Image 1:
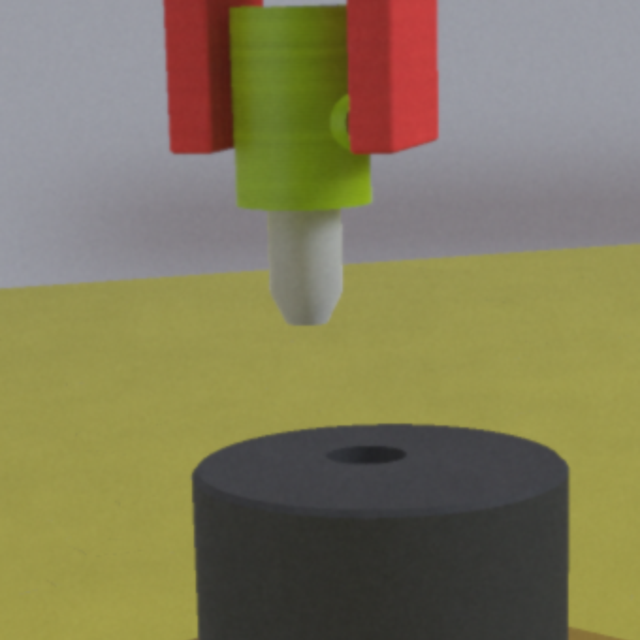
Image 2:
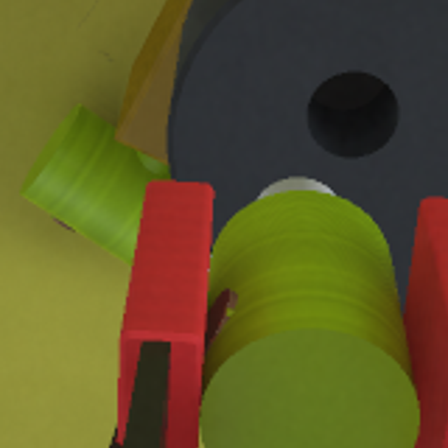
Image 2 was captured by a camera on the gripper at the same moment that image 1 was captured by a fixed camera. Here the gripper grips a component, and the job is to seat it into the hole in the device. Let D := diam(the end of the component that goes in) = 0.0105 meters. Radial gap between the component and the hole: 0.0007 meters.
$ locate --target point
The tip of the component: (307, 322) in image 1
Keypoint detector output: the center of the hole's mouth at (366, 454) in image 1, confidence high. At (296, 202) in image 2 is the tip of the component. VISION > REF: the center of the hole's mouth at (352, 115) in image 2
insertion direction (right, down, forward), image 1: [0.03, 0.97, 0.24]
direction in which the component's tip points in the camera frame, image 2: [0.02, -0.48, 0.88]
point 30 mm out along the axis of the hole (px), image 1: (362, 251)
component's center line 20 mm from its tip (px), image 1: (303, 182)
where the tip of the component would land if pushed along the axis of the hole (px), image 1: (310, 457)
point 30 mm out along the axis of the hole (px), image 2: (370, 217)
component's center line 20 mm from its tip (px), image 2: (301, 286)
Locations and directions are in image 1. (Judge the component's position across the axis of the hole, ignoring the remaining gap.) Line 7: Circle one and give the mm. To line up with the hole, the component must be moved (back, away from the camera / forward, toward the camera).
Back, away from the camera, 0.9 mm
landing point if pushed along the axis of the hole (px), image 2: (292, 136)
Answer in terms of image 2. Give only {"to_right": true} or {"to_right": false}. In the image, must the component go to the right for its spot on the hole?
{"to_right": true}
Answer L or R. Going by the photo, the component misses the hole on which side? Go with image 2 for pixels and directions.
L
